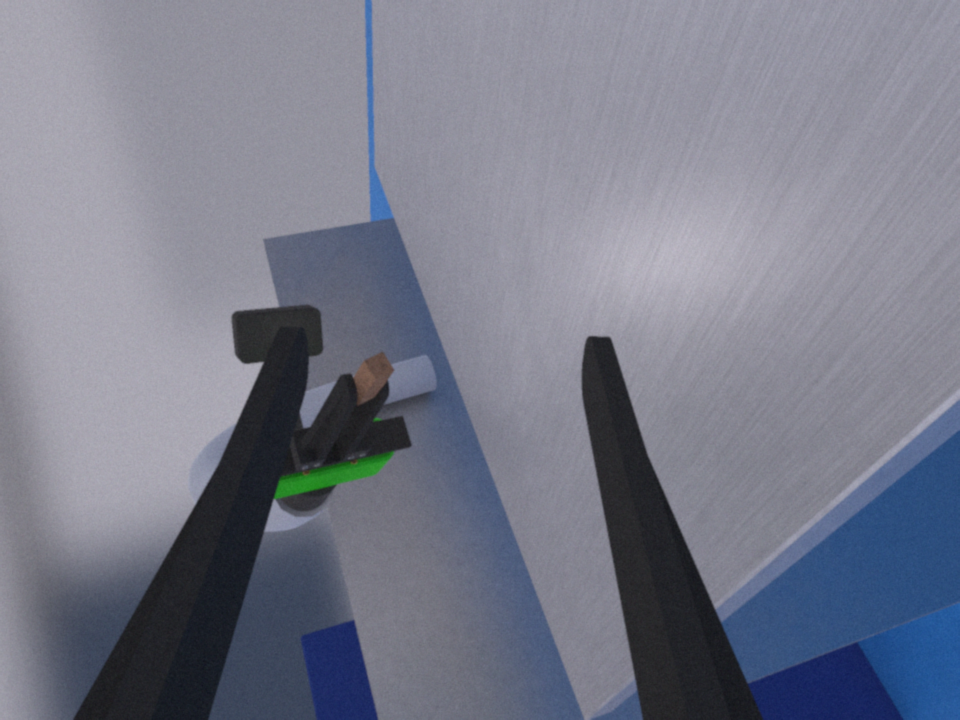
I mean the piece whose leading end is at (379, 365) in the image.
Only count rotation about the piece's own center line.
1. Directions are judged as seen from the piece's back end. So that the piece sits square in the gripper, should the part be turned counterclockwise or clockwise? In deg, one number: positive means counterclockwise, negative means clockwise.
+16
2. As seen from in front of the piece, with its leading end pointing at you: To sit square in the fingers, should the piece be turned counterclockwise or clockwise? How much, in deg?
16° clockwise
